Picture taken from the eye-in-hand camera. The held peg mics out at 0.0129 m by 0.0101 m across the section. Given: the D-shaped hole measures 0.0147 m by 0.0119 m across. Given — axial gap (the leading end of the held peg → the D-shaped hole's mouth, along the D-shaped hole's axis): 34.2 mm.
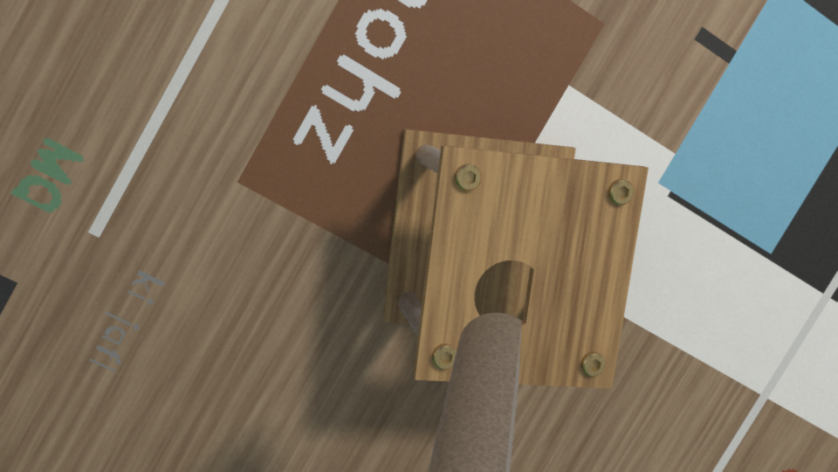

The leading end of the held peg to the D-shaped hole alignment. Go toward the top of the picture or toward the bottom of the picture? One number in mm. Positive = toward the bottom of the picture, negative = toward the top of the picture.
1.3

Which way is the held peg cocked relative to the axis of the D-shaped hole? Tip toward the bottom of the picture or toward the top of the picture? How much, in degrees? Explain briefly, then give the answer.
Tip at (498, 345)
30 mm back along its center line: (481, 456)
If it were straight, that would be at (563, 418)
The difference has a component of 38.6 px toward the bottom of the picture
At about 7.07 px/mm, that's 38.6 / 7.07 = 5.5 mm
Its back end leans asin(5.5 / 30) = 11° that way, so its tip points toward the top of the picture
Answer: up, 11°

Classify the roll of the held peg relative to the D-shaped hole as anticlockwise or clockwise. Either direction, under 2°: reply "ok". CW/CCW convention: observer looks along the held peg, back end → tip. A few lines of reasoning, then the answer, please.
Across its tip, its midline runs from (471, 344) to (524, 347)
Matched to the D-shaped hole, that would run from (471, 341) to (524, 350)
So it's rolled about 7° anticlockwise
Answer: anticlockwise

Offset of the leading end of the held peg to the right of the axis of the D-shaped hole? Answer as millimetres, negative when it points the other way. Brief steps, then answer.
Tip at (498, 345), D-shaped hole at (508, 295)
Gap along the axis ≈ 34.2 mm
Pushed straight in, it lands at (450, 292)
Its miss has a component of 59.1 px to the left
Scale that way ≈ 4.75 px/mm
Offset = 59.1 / 4.75 = 12.4 mm
Answer: -12.4

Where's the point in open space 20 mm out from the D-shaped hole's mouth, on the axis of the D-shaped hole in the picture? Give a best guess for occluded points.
(541, 323)
